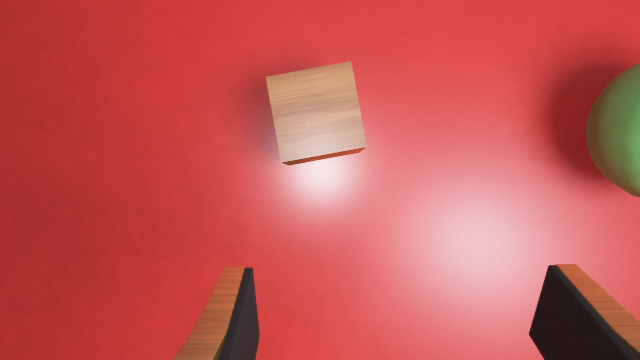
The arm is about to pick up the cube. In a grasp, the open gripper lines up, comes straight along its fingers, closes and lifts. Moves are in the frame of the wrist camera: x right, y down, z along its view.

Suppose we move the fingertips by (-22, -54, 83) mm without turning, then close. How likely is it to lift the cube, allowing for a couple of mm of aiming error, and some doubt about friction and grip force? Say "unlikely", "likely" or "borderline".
borderline

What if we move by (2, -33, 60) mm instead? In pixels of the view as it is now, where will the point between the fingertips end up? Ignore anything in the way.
(371, 174)

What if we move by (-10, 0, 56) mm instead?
(342, 257)

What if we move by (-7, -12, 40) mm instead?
(355, 231)

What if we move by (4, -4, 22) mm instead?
(396, 266)

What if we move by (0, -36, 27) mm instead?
(379, 162)

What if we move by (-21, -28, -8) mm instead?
(310, 190)

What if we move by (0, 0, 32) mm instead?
(377, 271)

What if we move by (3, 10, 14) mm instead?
(396, 319)
